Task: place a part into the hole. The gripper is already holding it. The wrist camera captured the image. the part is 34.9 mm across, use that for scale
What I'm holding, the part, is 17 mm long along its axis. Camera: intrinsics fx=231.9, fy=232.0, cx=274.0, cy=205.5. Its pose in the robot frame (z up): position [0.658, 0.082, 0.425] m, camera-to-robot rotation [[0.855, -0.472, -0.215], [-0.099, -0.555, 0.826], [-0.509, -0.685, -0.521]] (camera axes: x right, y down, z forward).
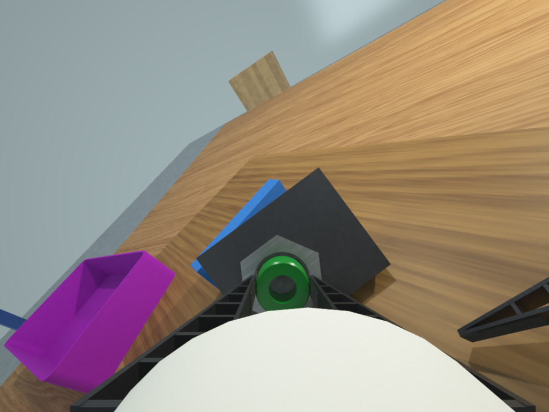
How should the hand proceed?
It's lined up and straight, so guide it straight in.

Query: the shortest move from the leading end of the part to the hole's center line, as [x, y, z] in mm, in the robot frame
[0.0, 0.0, 0.0]

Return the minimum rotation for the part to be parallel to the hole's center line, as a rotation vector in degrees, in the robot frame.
[0, 0, 0]

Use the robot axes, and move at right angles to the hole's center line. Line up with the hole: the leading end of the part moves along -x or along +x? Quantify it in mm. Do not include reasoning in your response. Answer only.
0.0 mm
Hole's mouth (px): [282, 280]
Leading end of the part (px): [282, 280]
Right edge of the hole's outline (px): [307, 278]
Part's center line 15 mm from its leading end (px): [282, 288]
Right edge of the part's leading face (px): [306, 278]
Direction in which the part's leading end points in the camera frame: [0.01, 0.01, 1.00]
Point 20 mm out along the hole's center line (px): [282, 290]
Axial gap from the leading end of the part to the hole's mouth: 1.2 mm
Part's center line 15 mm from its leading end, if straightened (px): [282, 288]
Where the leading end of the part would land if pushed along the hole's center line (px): [282, 280]
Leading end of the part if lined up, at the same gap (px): [282, 280]
